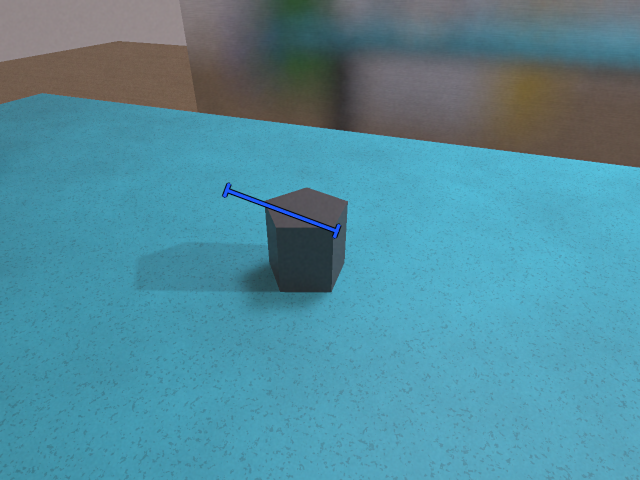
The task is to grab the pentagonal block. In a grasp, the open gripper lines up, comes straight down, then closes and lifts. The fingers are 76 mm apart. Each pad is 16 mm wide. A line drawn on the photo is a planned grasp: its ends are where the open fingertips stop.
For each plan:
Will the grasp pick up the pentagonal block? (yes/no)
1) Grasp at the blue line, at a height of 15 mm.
no
